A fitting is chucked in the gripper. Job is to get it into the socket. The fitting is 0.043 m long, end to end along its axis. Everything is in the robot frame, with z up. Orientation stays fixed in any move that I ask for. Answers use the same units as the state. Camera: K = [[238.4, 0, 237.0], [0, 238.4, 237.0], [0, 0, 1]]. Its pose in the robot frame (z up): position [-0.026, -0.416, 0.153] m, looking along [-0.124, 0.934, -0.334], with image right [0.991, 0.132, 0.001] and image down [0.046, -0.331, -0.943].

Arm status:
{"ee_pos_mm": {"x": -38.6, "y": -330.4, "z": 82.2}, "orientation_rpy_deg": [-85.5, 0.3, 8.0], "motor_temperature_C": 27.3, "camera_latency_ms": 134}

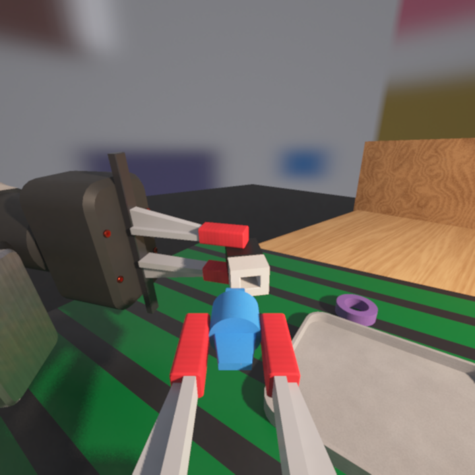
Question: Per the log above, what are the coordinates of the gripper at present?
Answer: {"x": -38.6, "y": -330.4, "z": 82.2}

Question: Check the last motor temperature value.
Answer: 27.3 C

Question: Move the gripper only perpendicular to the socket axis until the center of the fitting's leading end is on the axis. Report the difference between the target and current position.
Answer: {"x": 8.0, "y": 1.8, "z": 3.7}

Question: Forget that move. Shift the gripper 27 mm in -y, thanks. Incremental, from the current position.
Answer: {"x": 0.0, "y": -27.0, "z": 0.0}
